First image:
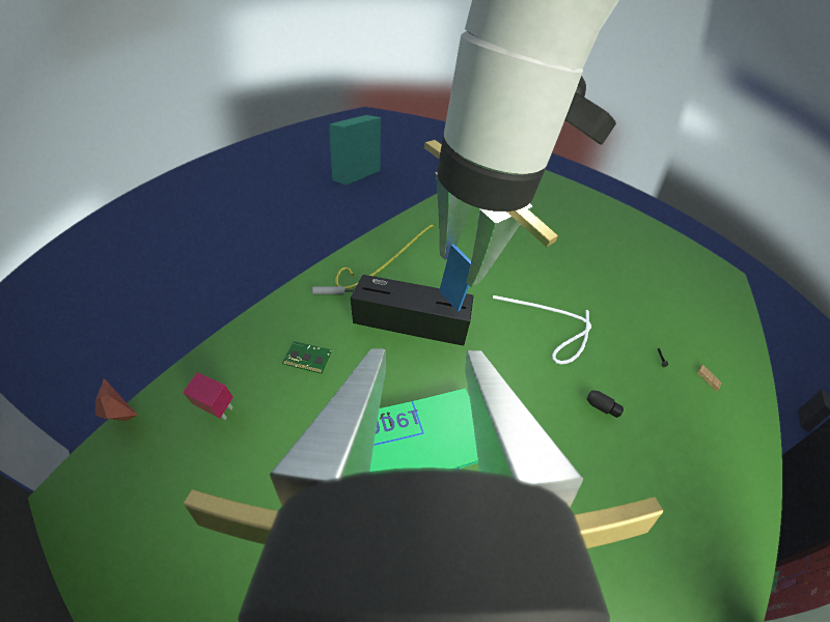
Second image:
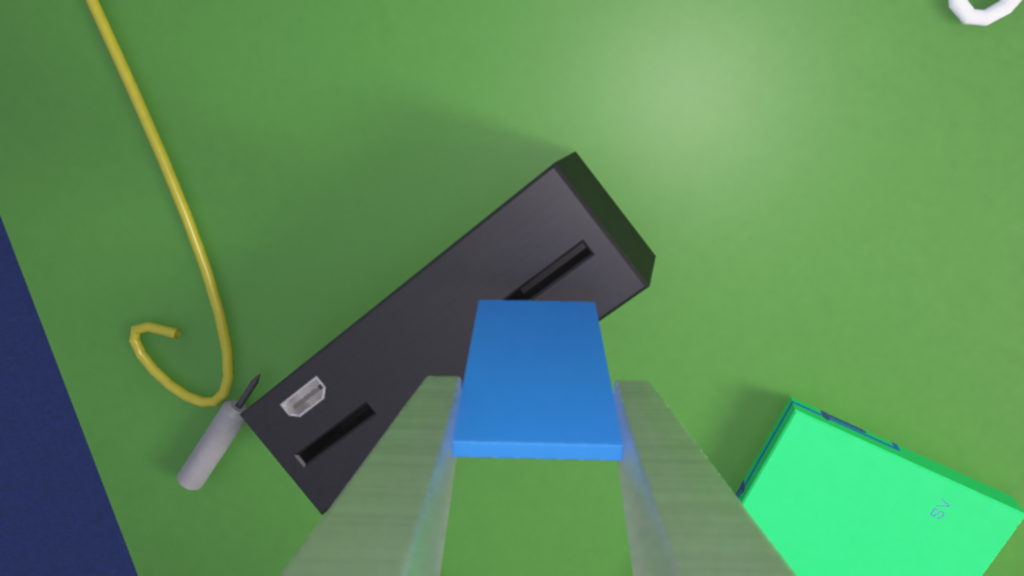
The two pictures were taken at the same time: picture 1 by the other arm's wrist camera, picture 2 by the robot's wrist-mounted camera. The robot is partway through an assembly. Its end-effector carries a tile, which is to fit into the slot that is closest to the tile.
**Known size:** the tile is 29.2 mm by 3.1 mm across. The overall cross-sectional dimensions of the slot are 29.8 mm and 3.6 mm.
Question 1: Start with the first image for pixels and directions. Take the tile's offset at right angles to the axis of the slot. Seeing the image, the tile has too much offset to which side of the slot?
The left
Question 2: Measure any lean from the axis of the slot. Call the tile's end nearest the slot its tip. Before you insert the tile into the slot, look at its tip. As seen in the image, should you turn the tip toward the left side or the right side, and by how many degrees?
The right side, 5 degrees
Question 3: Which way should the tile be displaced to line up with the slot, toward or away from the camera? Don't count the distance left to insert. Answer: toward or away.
away
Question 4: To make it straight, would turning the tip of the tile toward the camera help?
Yes
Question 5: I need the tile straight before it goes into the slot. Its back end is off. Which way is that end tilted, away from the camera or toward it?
Toward the camera.
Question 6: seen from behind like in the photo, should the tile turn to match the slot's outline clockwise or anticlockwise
anticlockwise
